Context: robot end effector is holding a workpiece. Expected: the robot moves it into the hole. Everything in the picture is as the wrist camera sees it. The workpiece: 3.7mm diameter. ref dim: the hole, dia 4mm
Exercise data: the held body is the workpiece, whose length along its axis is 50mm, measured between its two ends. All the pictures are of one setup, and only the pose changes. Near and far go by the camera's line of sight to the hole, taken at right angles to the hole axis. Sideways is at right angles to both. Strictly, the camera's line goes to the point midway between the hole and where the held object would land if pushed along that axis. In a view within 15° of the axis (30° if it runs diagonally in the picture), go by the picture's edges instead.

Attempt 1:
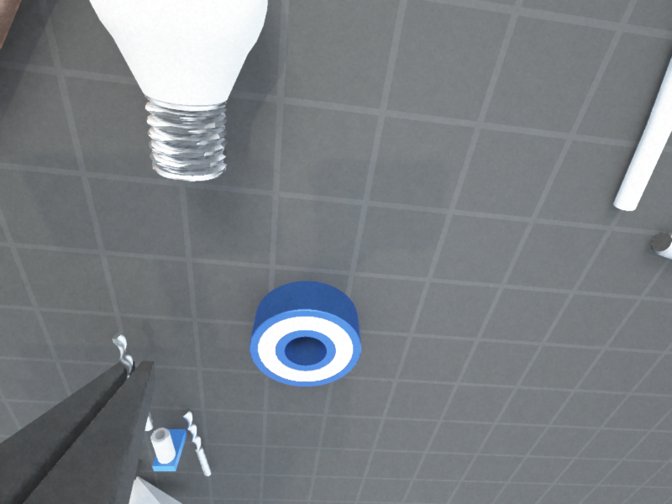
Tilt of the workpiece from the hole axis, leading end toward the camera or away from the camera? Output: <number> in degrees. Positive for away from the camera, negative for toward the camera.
0

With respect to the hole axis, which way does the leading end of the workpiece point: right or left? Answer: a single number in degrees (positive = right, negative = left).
0

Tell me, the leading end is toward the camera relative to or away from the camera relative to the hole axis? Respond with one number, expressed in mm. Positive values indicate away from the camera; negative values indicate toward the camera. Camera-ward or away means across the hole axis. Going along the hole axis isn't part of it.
-1
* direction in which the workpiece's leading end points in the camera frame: [-0.07, 0.83, 0.55]
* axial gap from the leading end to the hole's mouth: 9 mm

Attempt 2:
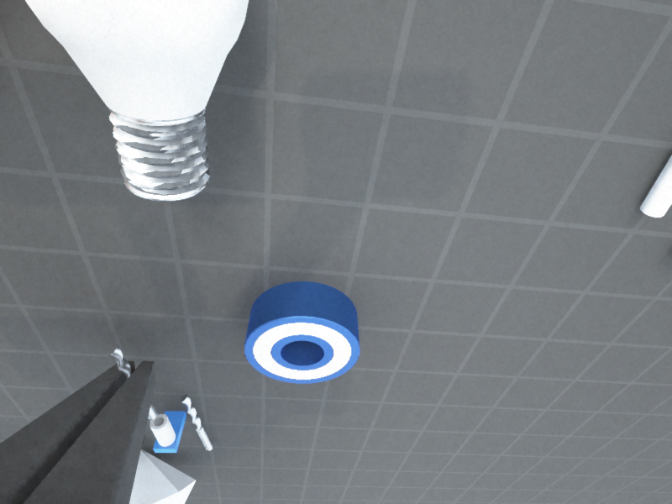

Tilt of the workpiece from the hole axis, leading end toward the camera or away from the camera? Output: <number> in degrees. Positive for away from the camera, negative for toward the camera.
3

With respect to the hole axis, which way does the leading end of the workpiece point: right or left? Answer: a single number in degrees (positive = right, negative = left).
2

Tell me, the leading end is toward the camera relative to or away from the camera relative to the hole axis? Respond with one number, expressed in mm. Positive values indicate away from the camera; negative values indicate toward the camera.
1
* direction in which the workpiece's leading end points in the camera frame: [-0.08, 0.70, 0.71]
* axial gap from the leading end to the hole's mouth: 5 mm

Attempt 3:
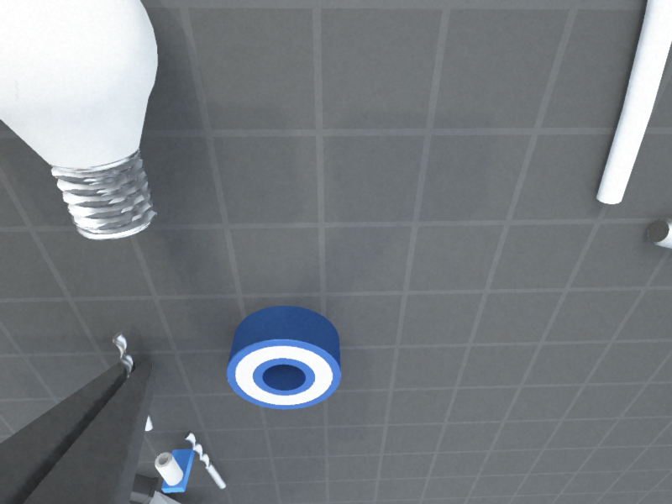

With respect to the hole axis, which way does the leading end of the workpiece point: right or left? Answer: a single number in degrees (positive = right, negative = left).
-7

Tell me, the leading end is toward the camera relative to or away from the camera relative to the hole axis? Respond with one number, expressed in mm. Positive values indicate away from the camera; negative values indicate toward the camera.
2
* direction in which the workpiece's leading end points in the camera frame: [-0.07, 0.83, 0.55]
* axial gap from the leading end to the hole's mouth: 21 mm

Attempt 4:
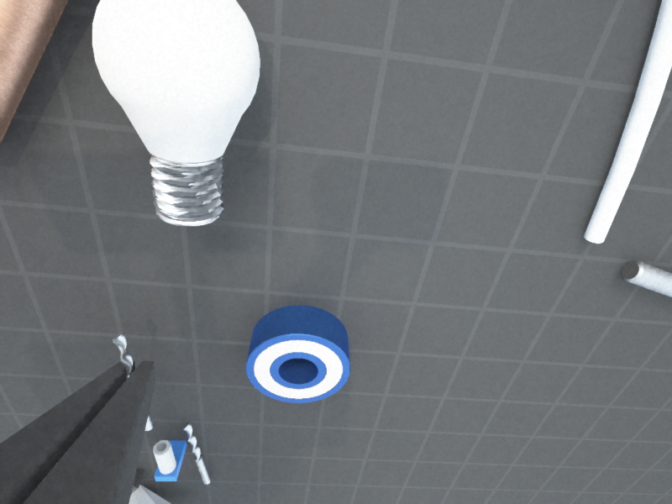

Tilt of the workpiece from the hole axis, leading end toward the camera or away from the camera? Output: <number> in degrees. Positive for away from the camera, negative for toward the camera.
0

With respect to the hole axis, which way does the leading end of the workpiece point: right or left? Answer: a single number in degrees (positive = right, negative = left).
0

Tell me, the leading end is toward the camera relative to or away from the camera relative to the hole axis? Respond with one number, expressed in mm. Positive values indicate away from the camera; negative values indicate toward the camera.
-4
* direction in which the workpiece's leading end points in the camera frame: [-0.07, 0.83, 0.55]
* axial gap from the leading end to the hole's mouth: 22 mm

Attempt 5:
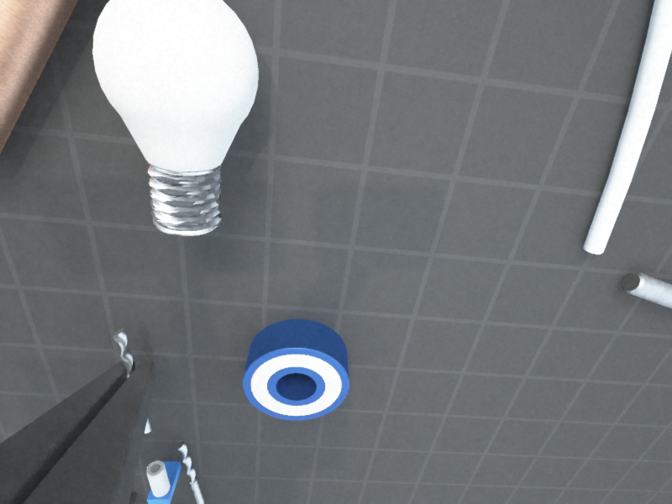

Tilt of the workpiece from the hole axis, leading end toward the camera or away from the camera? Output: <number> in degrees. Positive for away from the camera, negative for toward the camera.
0

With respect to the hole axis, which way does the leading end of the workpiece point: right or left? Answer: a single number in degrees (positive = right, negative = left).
0

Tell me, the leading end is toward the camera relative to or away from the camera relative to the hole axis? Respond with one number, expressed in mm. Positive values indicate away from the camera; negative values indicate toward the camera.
0
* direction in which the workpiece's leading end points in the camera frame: [-0.06, 0.86, 0.51]
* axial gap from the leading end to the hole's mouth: 24 mm

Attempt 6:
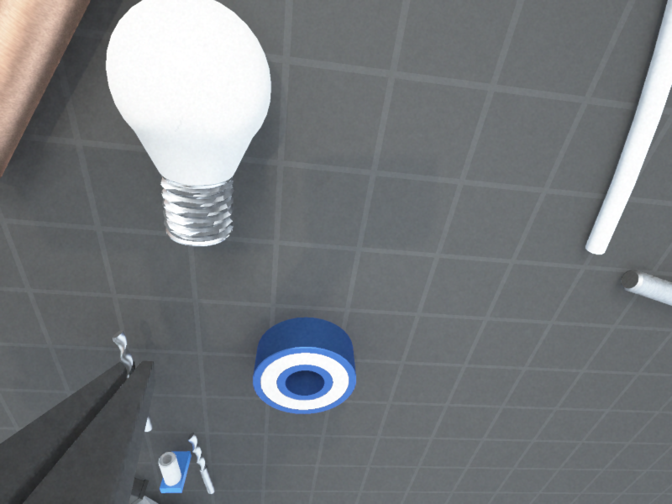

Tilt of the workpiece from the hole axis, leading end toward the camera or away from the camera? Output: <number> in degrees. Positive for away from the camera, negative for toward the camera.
-1

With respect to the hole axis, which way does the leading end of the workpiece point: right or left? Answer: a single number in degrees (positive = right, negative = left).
-1

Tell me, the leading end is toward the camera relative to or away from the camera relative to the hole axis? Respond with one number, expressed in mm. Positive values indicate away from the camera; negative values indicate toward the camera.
-1
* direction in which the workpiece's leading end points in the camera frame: [-0.07, 0.84, 0.54]
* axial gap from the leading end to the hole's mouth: 26 mm
